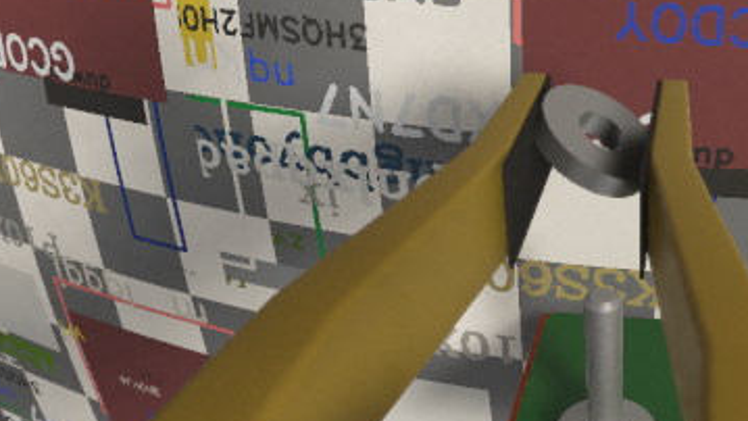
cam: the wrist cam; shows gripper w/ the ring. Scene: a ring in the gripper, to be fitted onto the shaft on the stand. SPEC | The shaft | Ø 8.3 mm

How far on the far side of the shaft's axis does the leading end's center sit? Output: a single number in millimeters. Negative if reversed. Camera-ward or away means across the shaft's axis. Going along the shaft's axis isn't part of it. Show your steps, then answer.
Leading end at (589, 149), shaft at (602, 295)
Gap along the axis ≈ 41.8 mm
Pushed straight on, it lands at (593, 328)
Its miss has a component of 33.2 px closer to the camera
Scale that way ≈ 2.94 px/mm
Offset = 33.2 / 2.94 = 11.3 mm
Answer: -11.3
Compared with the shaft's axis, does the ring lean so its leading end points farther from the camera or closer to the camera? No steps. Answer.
farther
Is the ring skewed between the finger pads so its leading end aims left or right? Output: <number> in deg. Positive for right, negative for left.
-31
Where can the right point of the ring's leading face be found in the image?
(645, 173)
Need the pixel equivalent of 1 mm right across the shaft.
4.7
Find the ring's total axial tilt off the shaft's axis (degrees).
32°
